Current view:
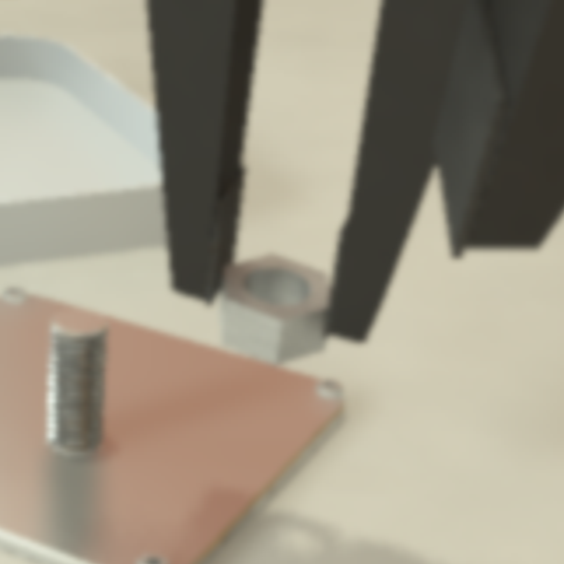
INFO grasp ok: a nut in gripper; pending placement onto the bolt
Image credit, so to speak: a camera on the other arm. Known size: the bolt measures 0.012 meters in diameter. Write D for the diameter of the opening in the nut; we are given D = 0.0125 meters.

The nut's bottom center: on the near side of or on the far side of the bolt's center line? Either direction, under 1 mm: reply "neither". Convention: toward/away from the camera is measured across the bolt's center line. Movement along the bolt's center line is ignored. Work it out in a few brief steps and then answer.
Bottom at (270, 331), bolt at (79, 320)
Gap along the axis ≈ 10.8 mm
Pushed straight on, it lands at (266, 382)
Its miss has a component of 49.4 px to the near side
Scale that way ≈ 2.32 px/mm
Offset = 49.4 / 2.32 = 21.3 mm
So: near side
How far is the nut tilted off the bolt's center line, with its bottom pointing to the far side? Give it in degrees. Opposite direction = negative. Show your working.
Bottom at (270, 331)
10 mm back along its center line: (277, 286)
If it were straight, that would be at (275, 282)
The difference has a component of 3.5 px to the near side
At about 2.26 px/mm, that's 3.5 / 2.26 = 1.5 mm
Its top leans asin(1.5 / 10) = 9° that way, so its bottom points to the far side
So: 9
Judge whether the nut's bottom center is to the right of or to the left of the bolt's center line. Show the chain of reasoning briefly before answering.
Bottom at (270, 331), bolt at (79, 320)
Gap along the axis ≈ 10.8 mm
Pushed straight on, it lands at (266, 382)
Its miss has a component of 189.9 px right
Scale that way ≈ 5.1 px/mm
Offset = 189.9 / 5.1 = 37.2 mm
So: right
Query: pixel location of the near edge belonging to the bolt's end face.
(77, 333)
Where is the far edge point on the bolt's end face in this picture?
(82, 308)
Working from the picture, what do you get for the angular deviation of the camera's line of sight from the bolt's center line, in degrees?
64
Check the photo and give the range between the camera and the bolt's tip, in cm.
31.3 cm
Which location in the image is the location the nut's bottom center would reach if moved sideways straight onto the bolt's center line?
(81, 271)
